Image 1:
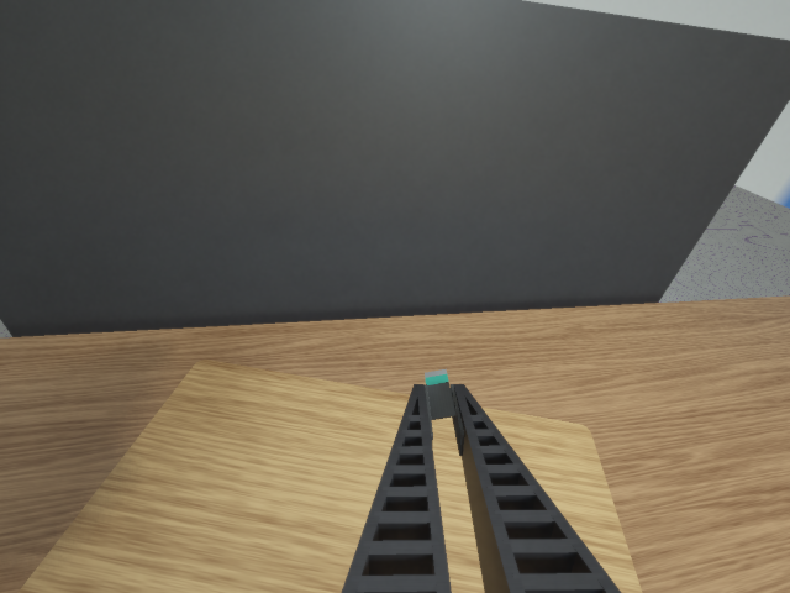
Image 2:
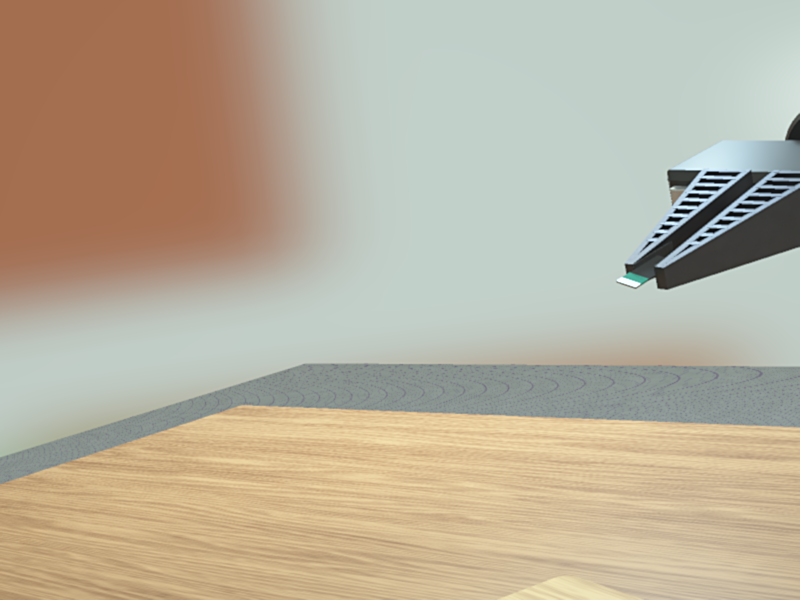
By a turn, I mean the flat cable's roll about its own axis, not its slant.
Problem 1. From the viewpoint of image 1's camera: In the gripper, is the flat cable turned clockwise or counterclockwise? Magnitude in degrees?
Counterclockwise, 11.8°
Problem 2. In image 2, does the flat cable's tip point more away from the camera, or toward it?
Toward
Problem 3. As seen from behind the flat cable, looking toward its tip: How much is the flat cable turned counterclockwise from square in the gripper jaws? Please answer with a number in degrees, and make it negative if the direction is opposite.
+11.8
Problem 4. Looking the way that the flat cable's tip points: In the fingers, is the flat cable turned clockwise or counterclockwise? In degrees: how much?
Counterclockwise, 11.8°
